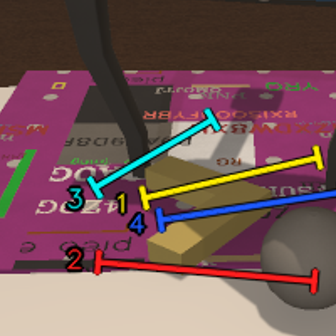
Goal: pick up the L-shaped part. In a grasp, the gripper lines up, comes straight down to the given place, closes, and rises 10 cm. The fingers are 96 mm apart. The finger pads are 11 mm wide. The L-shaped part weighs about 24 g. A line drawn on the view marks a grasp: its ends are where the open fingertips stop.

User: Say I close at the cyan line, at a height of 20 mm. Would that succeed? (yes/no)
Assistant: no
